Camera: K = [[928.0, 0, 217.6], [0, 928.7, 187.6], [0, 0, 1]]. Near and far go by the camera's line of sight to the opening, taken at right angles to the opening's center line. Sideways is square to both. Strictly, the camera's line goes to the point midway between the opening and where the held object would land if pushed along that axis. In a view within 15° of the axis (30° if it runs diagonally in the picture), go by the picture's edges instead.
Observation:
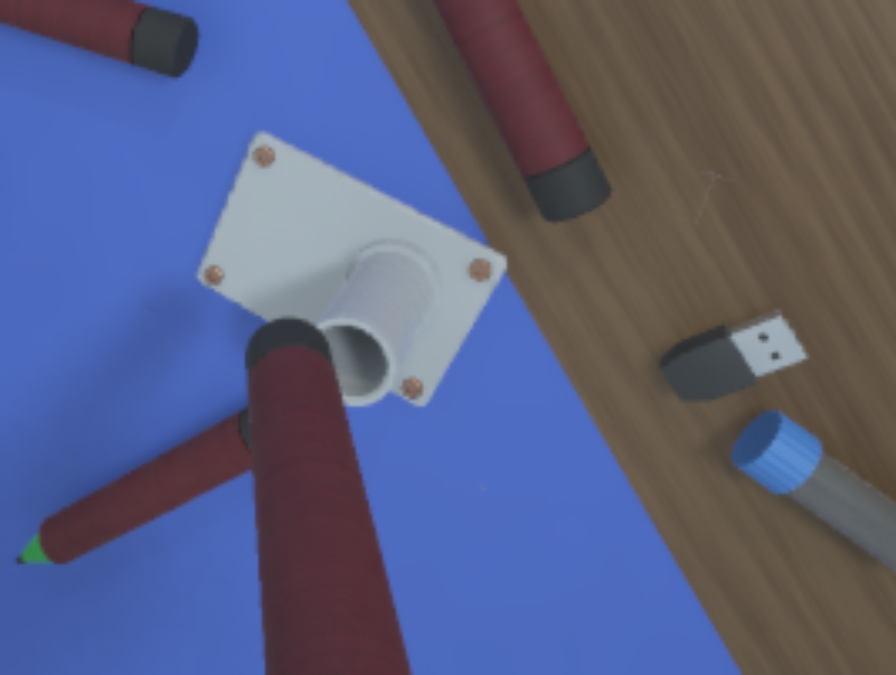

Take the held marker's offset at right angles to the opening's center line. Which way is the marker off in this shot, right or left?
It's off to the left.

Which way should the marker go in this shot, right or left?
It should go right.

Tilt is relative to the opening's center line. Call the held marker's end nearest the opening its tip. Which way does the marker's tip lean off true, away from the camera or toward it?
Away

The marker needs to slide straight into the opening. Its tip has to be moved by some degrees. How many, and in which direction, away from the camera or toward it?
11 degrees, toward the camera.

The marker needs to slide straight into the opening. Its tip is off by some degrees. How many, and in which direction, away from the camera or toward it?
11 degrees, away from the camera.

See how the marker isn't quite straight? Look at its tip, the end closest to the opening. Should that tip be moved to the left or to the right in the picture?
Right

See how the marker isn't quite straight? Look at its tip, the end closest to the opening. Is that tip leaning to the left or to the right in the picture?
Left

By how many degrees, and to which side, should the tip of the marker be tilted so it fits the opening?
20° to the right

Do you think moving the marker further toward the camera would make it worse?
Yes

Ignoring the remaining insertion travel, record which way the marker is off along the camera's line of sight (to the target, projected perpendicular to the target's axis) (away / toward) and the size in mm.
Toward, 9.2 mm
